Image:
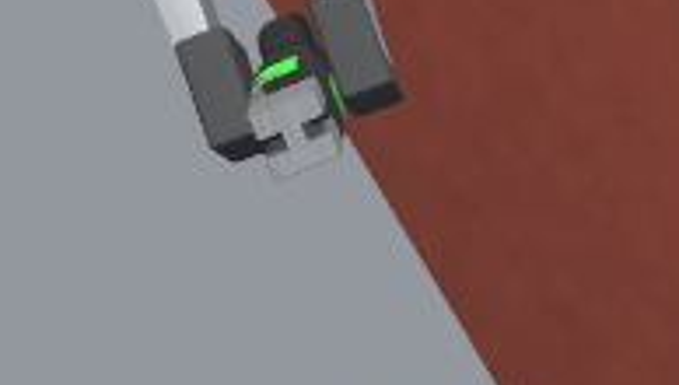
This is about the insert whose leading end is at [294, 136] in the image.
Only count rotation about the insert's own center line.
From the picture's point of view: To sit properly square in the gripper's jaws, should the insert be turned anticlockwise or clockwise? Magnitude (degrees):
2 degrees clockwise
